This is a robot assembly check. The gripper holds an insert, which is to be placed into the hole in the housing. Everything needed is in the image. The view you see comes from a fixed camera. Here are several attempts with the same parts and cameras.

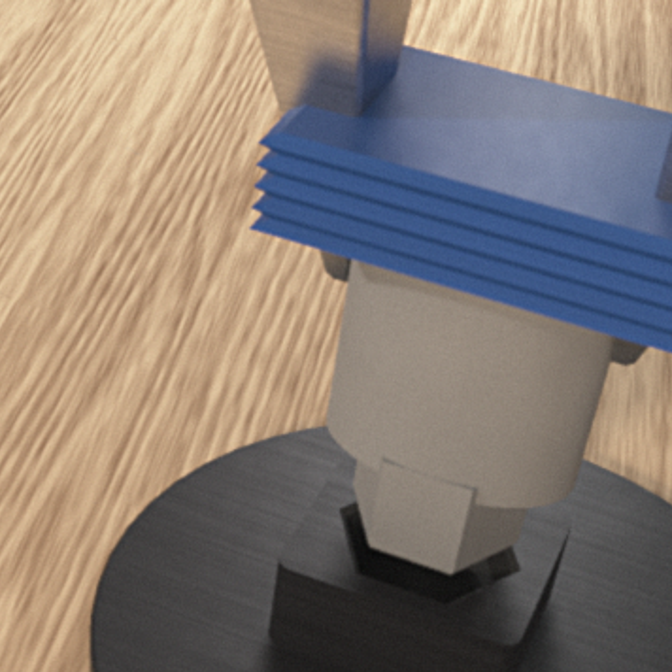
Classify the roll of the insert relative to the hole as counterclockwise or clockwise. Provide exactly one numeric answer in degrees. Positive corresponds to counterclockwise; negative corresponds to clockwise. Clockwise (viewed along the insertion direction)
0

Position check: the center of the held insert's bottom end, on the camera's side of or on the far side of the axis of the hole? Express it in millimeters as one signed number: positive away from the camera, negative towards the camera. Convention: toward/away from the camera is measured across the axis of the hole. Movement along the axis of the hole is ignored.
0.0

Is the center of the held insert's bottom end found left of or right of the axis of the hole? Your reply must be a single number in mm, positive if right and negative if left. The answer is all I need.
0.0
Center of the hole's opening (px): (428, 539)

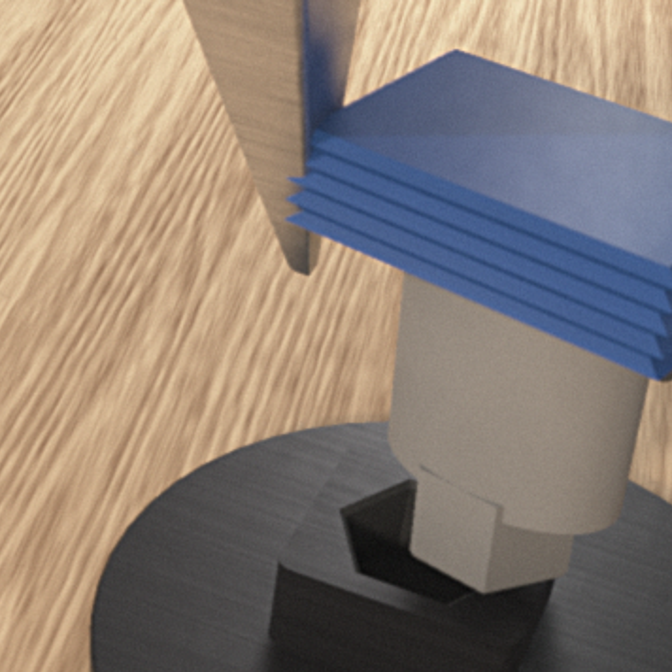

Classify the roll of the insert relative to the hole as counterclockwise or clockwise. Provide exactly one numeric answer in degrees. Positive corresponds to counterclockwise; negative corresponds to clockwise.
-18

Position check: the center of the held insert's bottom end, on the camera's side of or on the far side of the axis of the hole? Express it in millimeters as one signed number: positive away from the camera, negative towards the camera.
-1.3

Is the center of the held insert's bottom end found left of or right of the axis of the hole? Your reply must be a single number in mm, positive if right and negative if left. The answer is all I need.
9.3
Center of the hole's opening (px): (428, 539)

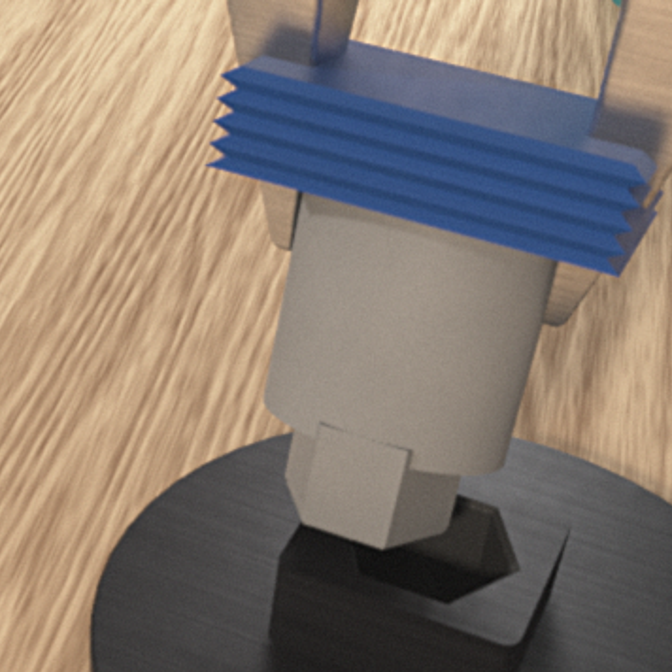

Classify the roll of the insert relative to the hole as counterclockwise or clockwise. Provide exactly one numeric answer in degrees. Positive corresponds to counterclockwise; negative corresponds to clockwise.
1

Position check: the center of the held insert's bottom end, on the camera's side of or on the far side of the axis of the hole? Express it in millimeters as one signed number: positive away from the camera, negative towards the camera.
1.0

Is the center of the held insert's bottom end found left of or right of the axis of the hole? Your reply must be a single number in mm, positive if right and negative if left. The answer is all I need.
-10.9
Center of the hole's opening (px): (428, 539)

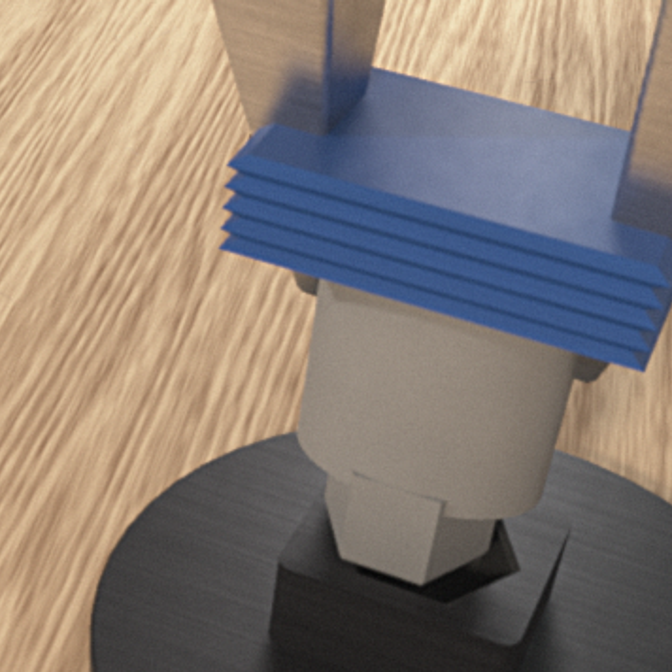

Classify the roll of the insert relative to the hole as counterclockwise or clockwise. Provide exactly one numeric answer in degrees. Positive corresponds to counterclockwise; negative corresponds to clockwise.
1

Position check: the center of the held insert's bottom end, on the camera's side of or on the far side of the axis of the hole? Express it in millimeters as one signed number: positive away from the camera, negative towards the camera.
0.9

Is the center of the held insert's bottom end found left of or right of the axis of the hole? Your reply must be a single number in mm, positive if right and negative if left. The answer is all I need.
-4.1
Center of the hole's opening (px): (428, 539)

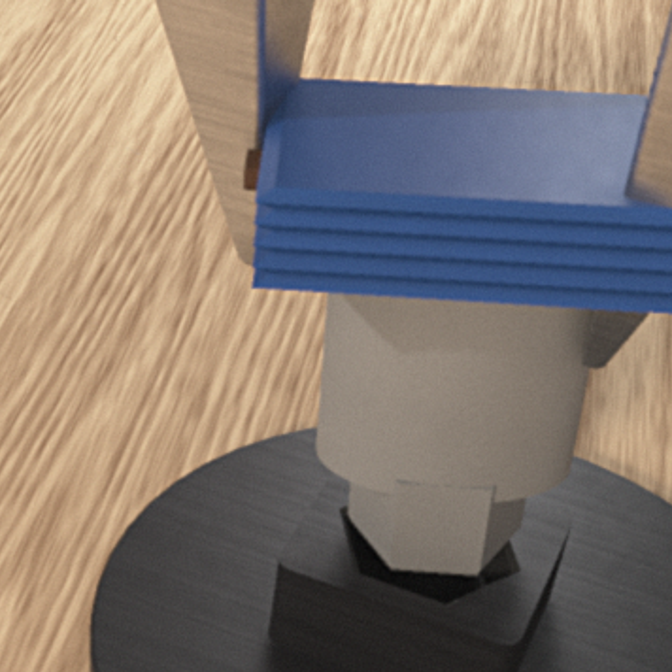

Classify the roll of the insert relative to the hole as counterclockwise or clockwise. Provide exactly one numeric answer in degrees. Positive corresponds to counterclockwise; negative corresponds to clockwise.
18

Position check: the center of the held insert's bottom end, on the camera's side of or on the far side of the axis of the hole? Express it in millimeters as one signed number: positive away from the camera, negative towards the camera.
2.1

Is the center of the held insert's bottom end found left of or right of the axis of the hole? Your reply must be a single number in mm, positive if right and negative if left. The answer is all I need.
0.3
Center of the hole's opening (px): (428, 539)

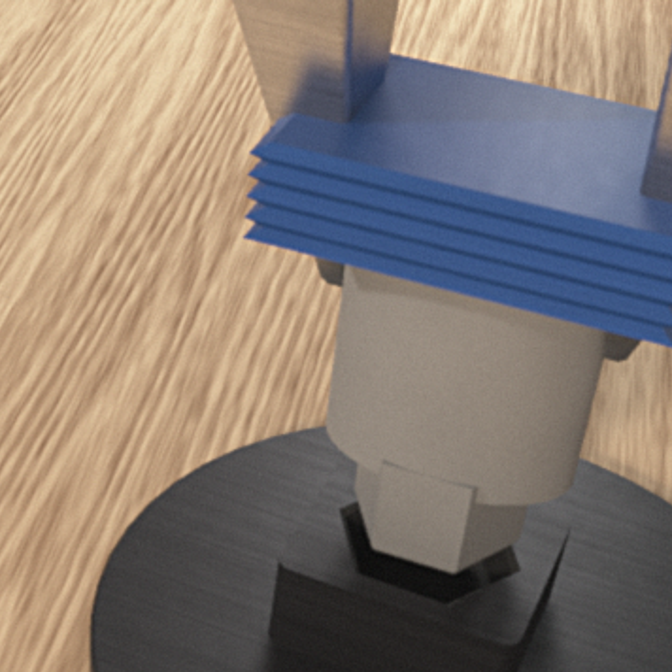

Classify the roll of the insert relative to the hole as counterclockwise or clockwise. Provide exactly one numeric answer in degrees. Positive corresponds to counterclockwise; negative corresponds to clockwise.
1

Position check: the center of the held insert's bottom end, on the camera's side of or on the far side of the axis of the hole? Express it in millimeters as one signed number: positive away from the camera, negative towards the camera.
2.1

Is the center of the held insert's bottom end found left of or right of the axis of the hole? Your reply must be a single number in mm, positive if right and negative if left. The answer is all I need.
0.3
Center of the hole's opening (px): (428, 539)

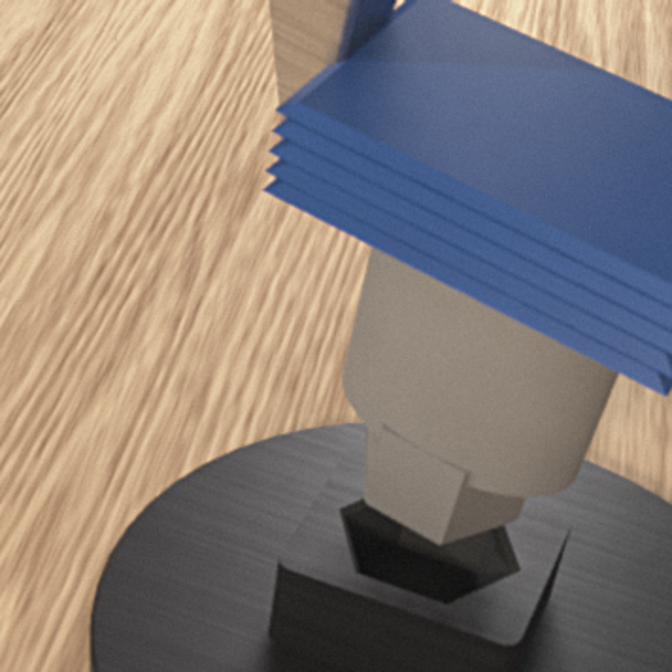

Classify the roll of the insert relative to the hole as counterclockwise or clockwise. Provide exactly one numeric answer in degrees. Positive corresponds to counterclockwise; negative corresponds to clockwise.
-10

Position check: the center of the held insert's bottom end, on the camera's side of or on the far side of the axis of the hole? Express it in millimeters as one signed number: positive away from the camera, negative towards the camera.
2.5
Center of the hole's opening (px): (428, 539)

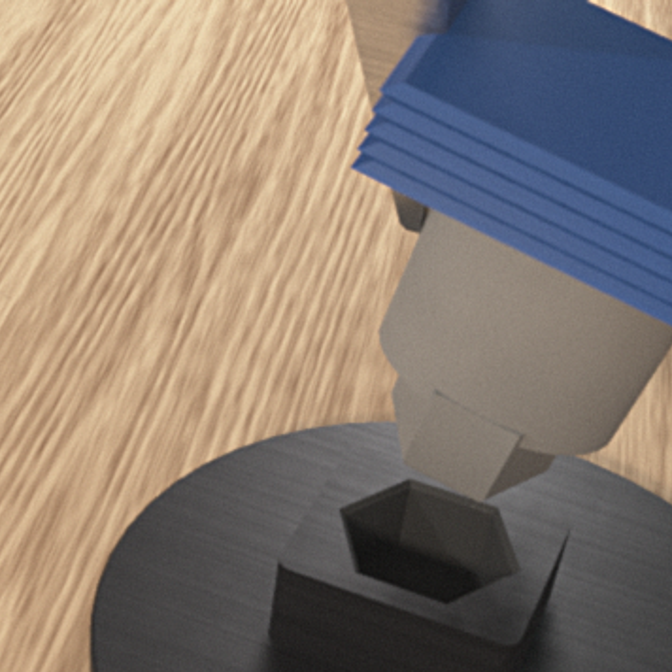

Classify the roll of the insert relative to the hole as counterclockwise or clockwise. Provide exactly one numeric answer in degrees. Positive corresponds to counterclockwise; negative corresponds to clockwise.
0

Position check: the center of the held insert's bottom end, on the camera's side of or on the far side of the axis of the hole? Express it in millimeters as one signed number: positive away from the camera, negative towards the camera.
11.1

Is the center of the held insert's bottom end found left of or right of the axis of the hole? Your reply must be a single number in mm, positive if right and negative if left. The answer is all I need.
2.1
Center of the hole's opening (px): (428, 539)
